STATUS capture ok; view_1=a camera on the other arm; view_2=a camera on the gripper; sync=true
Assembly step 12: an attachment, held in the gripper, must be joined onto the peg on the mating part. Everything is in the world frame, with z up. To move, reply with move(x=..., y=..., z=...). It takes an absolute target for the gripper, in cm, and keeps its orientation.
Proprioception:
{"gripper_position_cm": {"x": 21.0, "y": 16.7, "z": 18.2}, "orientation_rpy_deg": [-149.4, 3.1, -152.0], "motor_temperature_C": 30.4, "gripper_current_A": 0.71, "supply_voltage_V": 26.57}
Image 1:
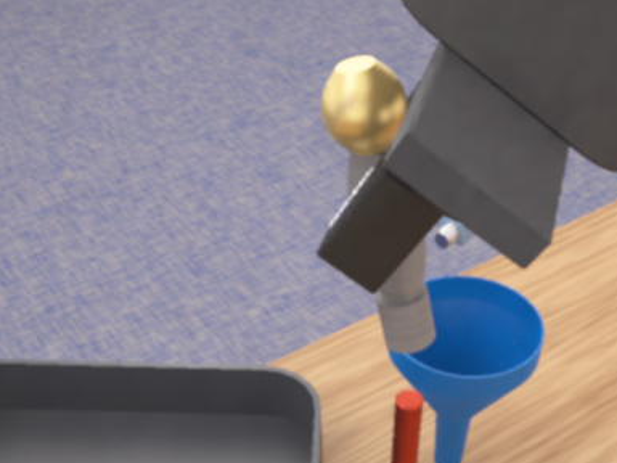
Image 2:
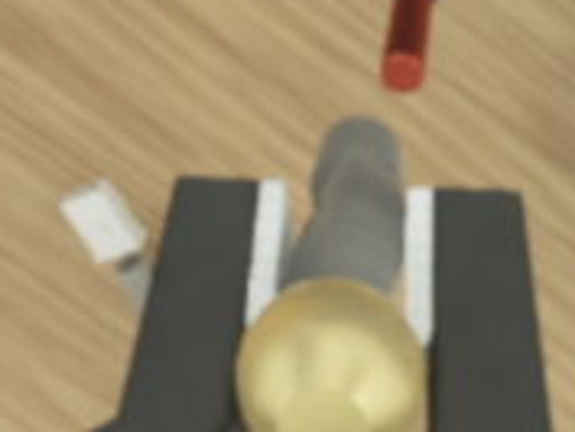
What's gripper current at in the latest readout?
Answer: 0.71 A
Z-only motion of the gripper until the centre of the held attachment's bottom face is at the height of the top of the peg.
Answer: move(x=21.0, y=16.7, z=16.1)
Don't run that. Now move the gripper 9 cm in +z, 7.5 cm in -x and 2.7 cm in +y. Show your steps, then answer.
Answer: Now at {"x": 21.0, "y": 16.7, "z": 18.2}
Move by {"x": -7.5, "y": 2.7, "z": 9.0}
x: 21.0 - 7.5 = 13.5
y: 16.7 + 2.7 = 19.4
z: 18.2 + 9.0 = 27.2
So: move(x=13.5, y=19.4, z=27.2)
